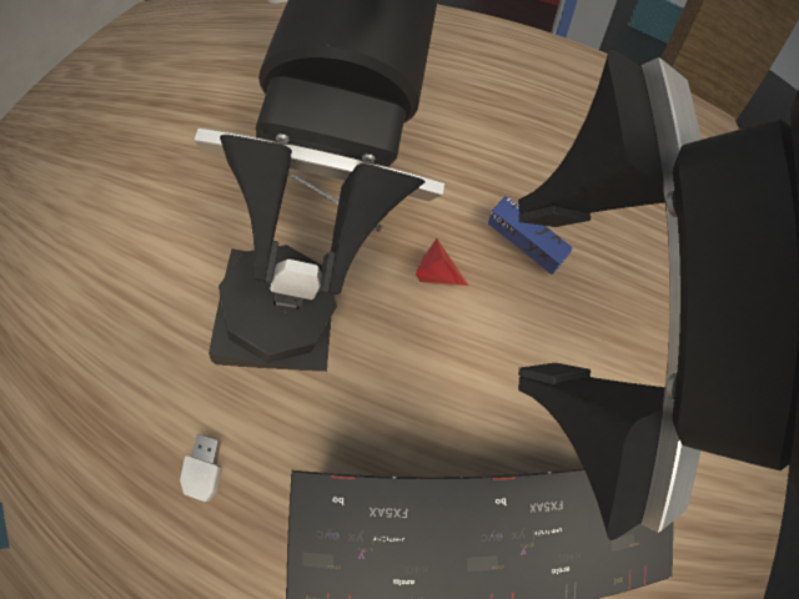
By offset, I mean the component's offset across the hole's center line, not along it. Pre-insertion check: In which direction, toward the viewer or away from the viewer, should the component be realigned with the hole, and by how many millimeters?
Away from the viewer, 2 mm
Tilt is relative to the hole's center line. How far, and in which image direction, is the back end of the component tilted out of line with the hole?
4° to the right
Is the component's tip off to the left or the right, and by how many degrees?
The left, 4°
